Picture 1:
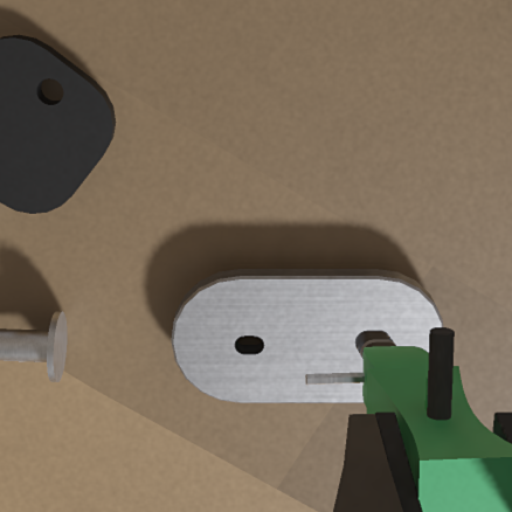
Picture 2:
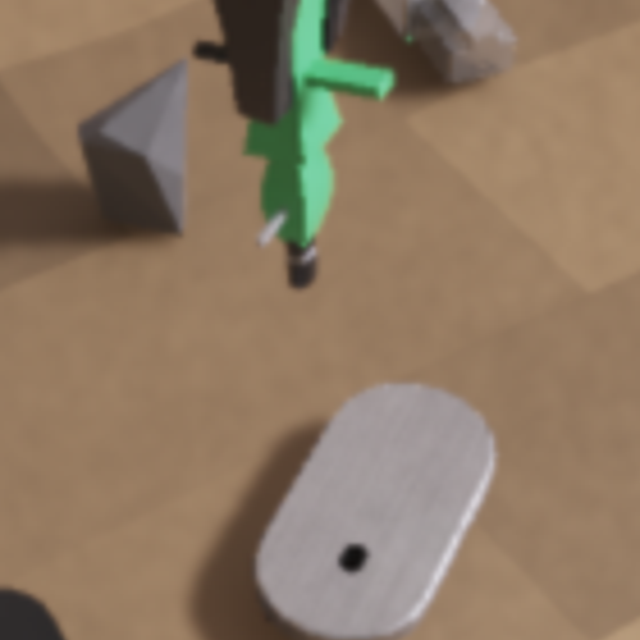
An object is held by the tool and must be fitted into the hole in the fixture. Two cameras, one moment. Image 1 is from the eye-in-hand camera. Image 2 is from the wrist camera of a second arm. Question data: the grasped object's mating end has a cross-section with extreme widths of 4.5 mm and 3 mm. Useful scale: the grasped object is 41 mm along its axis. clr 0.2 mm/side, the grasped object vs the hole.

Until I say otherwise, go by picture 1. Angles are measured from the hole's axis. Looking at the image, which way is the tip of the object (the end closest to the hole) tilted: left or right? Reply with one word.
left
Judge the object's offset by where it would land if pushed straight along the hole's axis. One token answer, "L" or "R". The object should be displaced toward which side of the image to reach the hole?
L
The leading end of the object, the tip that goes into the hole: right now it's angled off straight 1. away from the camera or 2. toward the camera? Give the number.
1
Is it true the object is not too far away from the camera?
Yes
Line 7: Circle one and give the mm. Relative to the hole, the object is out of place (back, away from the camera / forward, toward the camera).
Forward, toward the camera, 12.8 mm
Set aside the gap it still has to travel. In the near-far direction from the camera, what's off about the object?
It's too near the camera.
